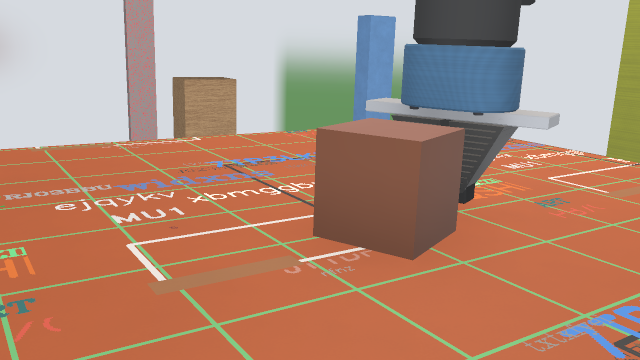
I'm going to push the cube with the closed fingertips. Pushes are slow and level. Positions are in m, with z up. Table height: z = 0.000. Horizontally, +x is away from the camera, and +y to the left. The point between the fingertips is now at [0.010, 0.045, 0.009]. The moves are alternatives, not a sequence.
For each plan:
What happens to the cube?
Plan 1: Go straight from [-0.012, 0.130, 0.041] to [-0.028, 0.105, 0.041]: It slides, and turns counterclockwise by about 5° (seen from above).
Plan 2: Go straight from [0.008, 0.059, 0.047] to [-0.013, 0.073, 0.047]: It slides along with almost no turn.
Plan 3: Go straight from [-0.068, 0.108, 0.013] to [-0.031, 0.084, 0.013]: It slides along with almost no turn.
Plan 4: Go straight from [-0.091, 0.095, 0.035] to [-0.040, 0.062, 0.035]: It slides, and turns counterclockwise by about 30° (seen from above).
